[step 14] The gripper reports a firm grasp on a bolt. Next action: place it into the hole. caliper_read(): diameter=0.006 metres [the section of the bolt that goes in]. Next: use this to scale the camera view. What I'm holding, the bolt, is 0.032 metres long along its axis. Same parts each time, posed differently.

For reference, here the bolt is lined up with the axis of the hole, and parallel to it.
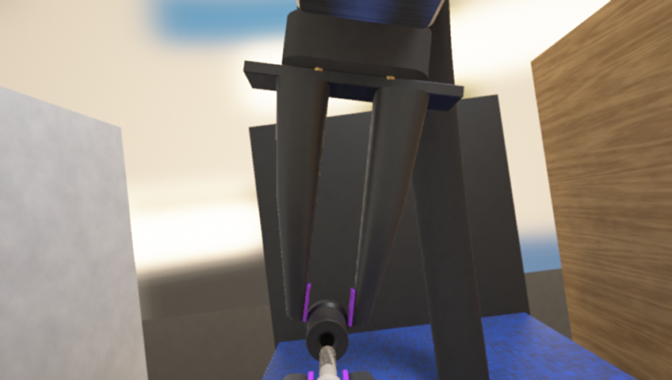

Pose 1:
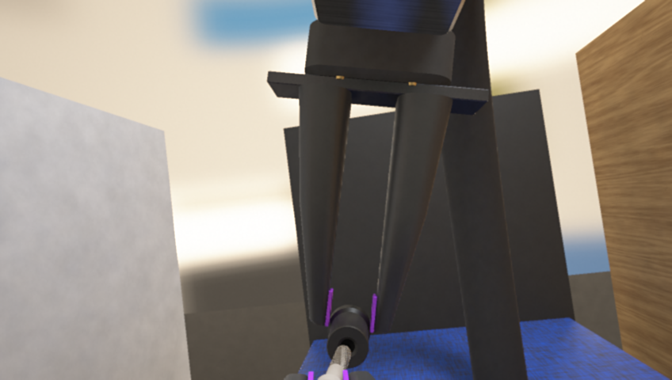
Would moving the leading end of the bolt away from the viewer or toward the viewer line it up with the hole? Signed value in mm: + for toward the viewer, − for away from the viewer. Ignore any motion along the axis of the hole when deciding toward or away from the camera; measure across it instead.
-3.5
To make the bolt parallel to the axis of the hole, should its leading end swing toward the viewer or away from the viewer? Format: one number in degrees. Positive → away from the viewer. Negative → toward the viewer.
1
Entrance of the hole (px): (347, 347)
